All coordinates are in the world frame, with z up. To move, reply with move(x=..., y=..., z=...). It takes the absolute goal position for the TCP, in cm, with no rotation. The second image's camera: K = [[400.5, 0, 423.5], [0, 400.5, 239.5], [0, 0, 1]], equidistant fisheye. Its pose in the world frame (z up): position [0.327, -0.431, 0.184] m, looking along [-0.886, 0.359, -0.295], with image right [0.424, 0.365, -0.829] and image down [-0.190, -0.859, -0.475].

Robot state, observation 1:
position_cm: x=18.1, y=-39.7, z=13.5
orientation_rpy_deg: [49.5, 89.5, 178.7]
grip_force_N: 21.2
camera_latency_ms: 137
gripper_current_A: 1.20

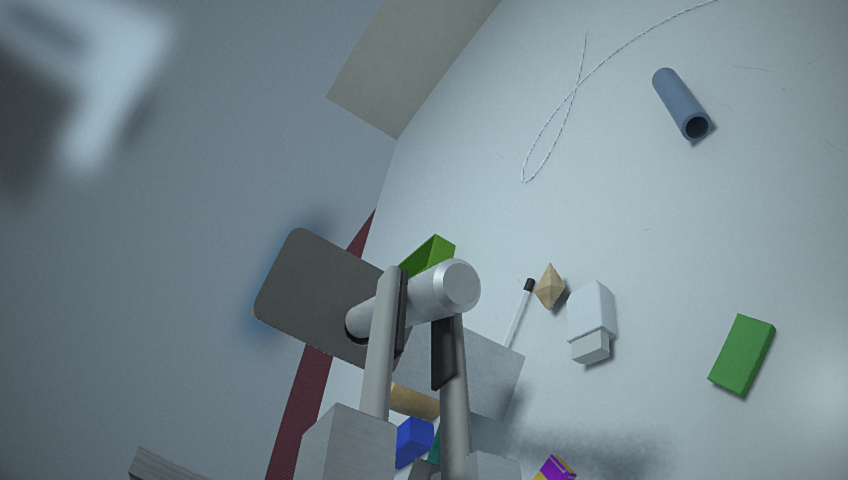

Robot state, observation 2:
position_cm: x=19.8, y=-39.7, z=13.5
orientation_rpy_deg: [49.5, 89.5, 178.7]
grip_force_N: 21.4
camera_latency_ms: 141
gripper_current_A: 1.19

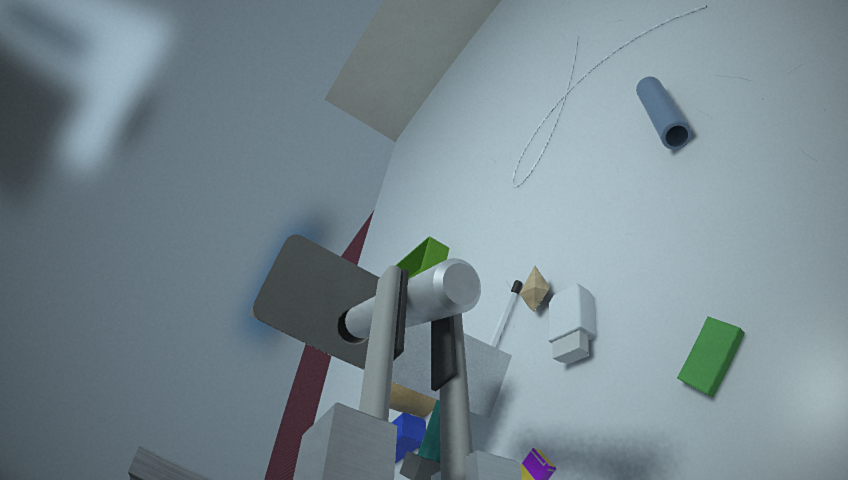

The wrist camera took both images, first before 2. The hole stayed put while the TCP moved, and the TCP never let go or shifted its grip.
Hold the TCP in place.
move(x=19.8, y=-39.7, z=13.5)
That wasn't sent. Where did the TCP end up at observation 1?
x=18.1, y=-39.7, z=13.5
